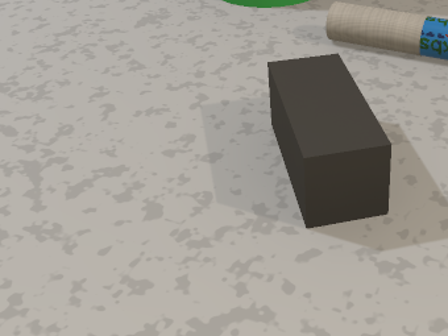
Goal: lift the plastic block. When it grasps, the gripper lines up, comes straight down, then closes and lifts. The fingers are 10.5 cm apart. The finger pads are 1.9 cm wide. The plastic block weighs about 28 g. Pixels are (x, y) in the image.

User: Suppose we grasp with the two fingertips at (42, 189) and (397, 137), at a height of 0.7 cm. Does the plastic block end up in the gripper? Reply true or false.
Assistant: true
